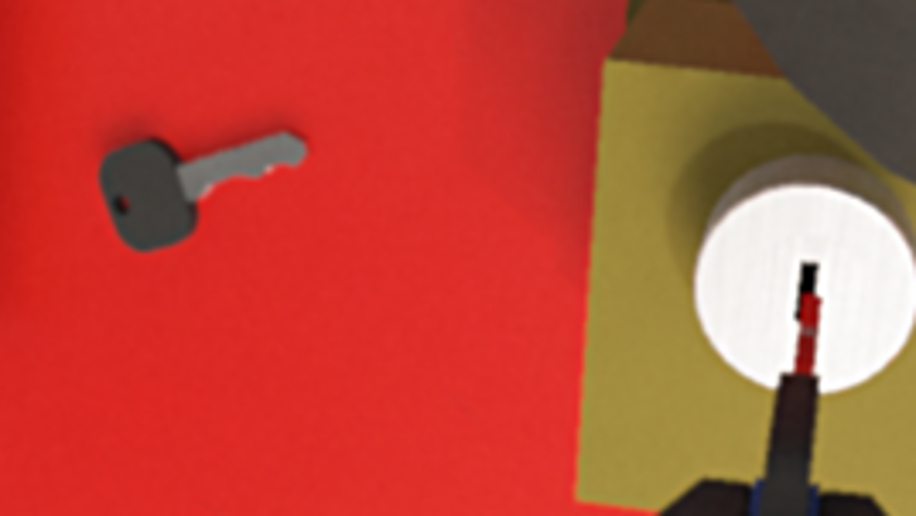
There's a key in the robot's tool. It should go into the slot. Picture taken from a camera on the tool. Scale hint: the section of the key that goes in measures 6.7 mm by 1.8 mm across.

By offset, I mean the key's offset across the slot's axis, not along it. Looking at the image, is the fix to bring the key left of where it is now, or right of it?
The fix is to bring it left.

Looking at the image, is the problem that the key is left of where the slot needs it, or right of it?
It's right of it.

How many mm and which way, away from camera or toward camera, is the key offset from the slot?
9.1 mm toward the camera.

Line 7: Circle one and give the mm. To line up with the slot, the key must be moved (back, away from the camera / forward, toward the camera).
Back, away from the camera, 9.1 mm

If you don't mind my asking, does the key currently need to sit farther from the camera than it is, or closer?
farther
